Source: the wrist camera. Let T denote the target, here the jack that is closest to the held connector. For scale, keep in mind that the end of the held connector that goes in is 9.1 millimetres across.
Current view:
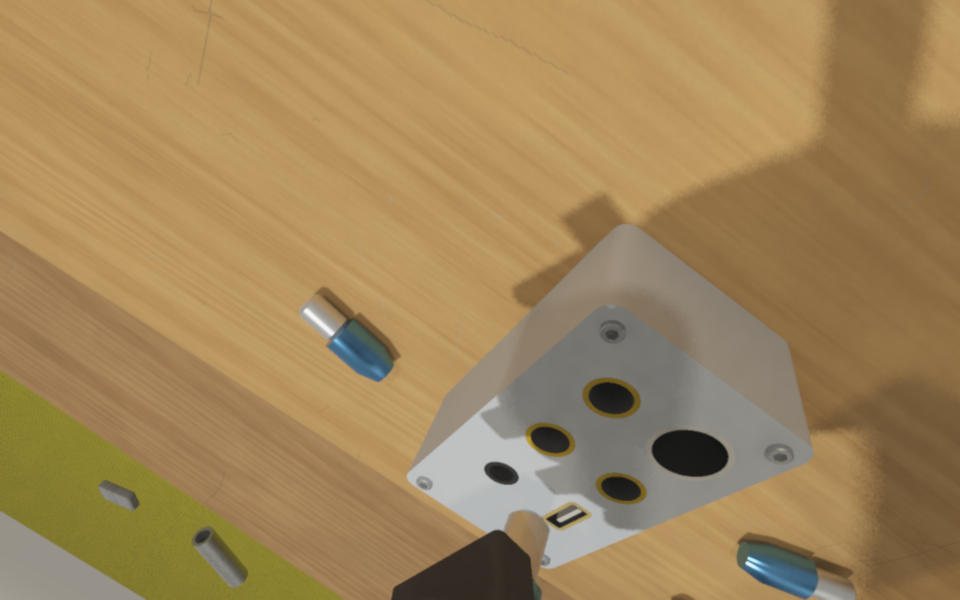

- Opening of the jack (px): (550, 440)
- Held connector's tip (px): (530, 518)
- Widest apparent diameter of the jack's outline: 41 px
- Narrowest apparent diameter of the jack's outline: 25 px
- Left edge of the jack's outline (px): (530, 434)
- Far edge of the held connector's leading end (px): (528, 526)
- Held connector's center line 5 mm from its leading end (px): (523, 540)
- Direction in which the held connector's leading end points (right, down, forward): [0.34, -0.57, 0.74]
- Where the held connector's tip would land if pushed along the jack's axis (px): (550, 440)
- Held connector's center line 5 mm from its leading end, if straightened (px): (524, 540)
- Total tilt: 3°
